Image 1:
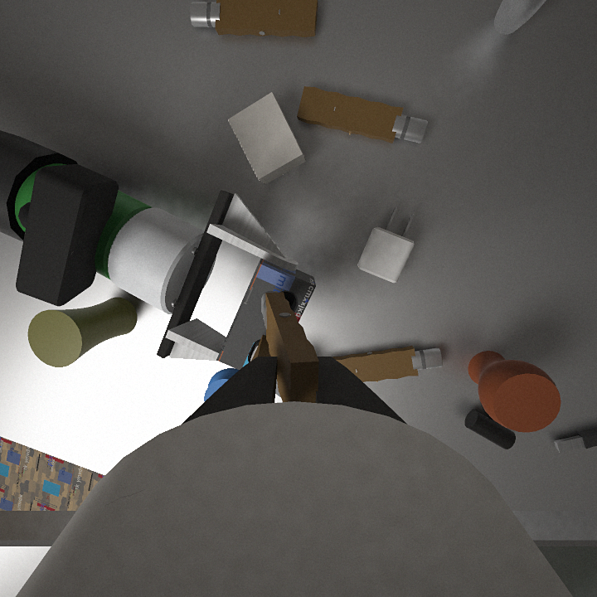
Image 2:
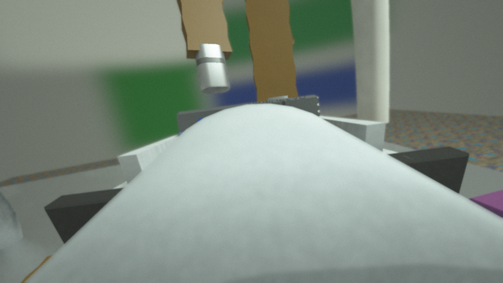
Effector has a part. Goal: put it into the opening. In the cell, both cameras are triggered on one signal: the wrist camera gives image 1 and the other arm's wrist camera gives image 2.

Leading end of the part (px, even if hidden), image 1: (270, 304)
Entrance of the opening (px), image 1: (283, 307)
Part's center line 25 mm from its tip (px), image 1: (276, 320)
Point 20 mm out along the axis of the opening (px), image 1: (282, 318)
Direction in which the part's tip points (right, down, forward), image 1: [-0.16, -0.25, 0.96]
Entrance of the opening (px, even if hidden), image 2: (222, 110)
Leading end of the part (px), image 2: (216, 90)
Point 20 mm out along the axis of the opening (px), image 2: (217, 73)
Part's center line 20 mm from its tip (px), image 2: (209, 52)
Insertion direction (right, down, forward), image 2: [0.13, 0.99, 0.08]
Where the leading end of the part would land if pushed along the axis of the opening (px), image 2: (218, 109)
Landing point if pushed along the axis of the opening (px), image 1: (271, 299)
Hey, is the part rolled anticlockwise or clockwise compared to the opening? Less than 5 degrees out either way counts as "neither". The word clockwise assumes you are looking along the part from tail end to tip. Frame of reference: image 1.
Anticlockwise
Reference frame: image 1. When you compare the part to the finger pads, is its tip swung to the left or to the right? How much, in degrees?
9 degrees left
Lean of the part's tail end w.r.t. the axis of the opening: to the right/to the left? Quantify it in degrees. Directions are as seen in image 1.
9 degrees right
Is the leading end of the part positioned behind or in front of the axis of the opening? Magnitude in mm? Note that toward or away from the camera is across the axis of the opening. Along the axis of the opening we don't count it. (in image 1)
3 mm in front
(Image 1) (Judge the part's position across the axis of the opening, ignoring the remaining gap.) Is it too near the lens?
Yes
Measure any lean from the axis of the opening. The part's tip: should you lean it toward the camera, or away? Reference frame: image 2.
away
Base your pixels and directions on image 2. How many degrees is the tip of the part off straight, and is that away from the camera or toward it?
9°, toward the camera
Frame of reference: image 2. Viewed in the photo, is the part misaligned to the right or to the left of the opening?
Left
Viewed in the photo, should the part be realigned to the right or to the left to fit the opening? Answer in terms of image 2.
Right
